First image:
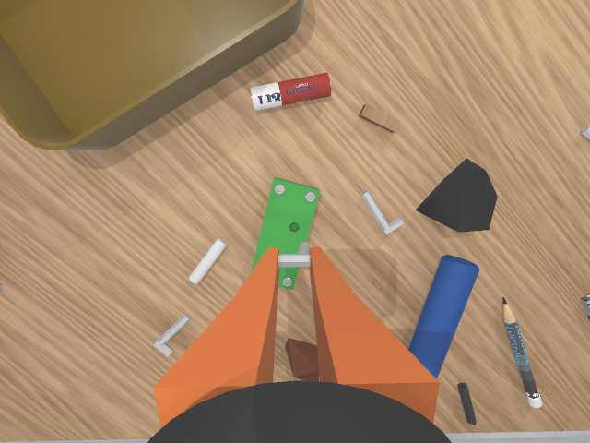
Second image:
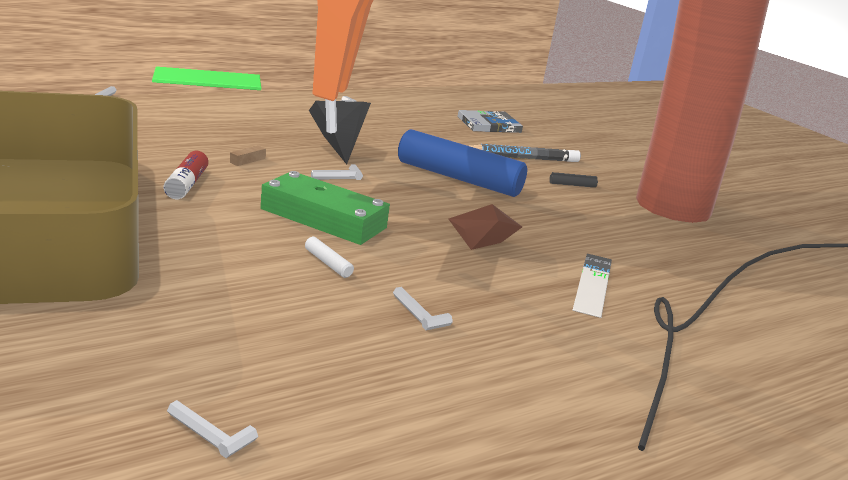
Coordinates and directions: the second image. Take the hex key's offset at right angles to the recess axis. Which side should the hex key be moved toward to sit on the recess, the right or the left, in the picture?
left

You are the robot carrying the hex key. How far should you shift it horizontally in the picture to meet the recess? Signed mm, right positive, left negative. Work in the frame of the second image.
-4 mm

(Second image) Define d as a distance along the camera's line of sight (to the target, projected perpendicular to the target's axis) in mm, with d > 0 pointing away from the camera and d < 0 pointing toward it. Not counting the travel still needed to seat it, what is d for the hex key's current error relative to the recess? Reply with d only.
4

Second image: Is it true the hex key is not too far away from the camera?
No

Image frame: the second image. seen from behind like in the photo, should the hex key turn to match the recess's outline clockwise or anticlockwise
clockwise

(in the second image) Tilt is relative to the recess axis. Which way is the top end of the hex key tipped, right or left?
It's tipped left.

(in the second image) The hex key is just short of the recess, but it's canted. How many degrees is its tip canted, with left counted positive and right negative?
-6.9°
